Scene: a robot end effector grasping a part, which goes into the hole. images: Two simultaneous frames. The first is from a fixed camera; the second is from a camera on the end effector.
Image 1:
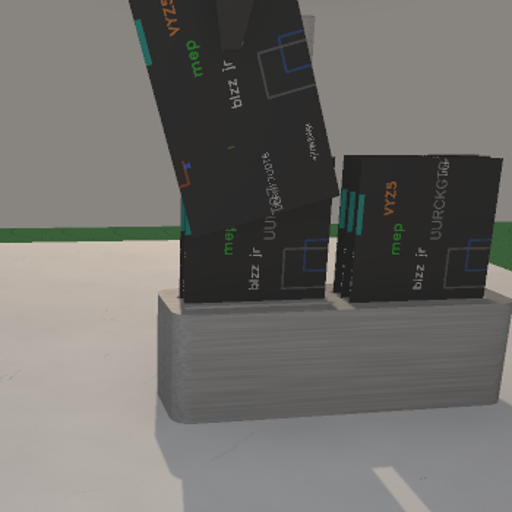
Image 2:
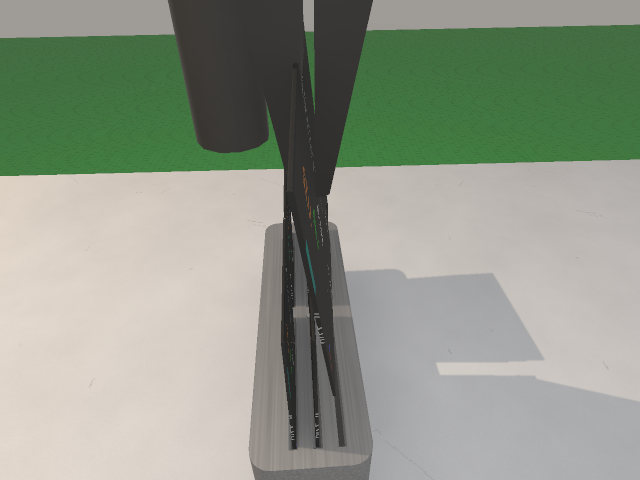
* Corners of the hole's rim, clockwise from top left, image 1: [187, 307], [331, 302], [333, 303], [188, 308]
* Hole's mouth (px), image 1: [261, 305]
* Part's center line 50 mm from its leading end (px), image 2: [316, 212]
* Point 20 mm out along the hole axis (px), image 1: [264, 250]
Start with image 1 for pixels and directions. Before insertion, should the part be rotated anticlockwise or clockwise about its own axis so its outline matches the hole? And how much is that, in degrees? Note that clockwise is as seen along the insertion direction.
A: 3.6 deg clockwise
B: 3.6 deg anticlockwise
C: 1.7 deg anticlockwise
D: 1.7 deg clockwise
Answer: B
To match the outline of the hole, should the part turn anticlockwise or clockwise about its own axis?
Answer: Anticlockwise
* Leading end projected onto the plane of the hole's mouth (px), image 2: [331, 368]
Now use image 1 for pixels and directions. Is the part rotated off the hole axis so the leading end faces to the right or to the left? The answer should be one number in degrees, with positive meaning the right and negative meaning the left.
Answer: +16.5
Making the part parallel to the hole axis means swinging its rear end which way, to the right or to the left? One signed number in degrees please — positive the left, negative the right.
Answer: -16.5
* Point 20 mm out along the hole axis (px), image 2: [334, 335]
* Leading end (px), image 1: [266, 217]
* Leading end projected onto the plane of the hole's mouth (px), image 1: [262, 304]
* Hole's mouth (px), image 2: [334, 370]
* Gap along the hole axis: 0.0315 m
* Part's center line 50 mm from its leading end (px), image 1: [231, 72]
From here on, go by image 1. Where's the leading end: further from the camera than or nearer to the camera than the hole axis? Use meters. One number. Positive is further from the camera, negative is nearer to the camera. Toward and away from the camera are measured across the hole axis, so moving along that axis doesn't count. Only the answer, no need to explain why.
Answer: +0.0012
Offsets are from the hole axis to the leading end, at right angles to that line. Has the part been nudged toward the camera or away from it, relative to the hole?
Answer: Away from it
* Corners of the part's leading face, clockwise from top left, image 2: [328, 247], [330, 247], [335, 391], [332, 391]
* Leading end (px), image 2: [331, 310]
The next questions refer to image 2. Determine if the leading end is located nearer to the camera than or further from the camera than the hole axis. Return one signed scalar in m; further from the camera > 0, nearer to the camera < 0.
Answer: +0.0006
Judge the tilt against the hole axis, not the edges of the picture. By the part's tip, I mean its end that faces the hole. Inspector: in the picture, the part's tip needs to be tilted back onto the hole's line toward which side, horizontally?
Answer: Left
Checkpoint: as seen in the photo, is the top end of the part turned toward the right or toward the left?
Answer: left
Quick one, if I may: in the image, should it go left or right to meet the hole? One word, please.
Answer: right
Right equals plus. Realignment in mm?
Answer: 1.1 mm
